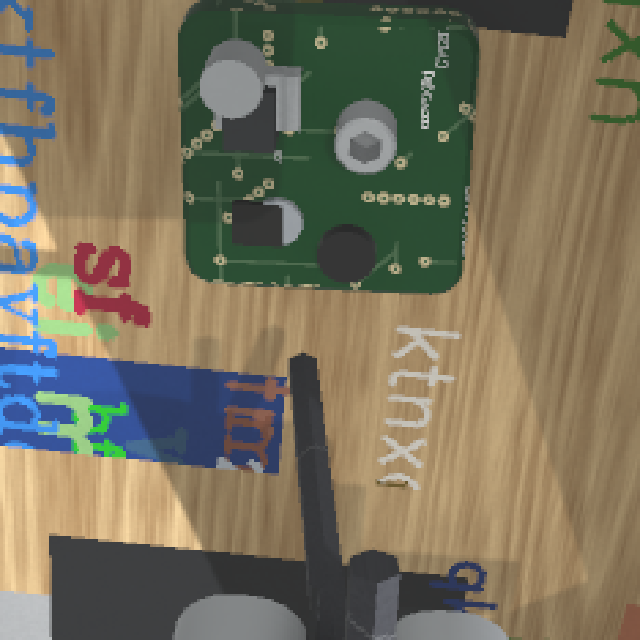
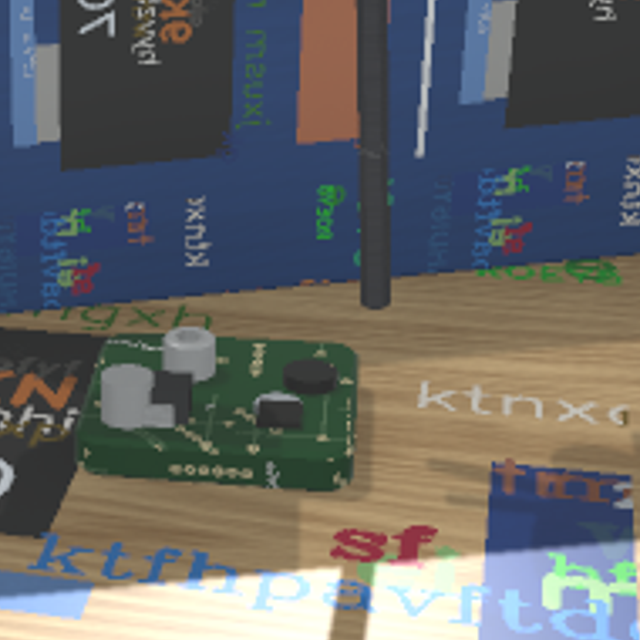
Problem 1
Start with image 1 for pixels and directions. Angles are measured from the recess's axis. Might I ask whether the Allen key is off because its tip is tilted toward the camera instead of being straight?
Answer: No
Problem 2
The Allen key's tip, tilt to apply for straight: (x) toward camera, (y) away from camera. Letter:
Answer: x
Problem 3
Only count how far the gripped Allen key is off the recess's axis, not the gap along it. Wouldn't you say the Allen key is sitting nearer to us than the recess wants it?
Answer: No
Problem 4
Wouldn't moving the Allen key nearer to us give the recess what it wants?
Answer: Yes
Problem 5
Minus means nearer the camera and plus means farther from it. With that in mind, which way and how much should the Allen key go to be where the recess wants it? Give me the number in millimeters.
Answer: -25 mm
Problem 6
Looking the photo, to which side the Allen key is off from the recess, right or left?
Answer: Left
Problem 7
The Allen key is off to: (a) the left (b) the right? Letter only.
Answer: a
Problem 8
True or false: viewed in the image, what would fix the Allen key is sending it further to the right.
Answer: True
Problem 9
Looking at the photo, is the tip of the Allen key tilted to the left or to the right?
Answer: To the left.
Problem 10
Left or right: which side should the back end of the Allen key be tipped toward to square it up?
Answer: Left
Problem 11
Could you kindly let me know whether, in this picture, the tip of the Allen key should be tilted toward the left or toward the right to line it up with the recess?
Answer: The tip should be tilted toward the right.
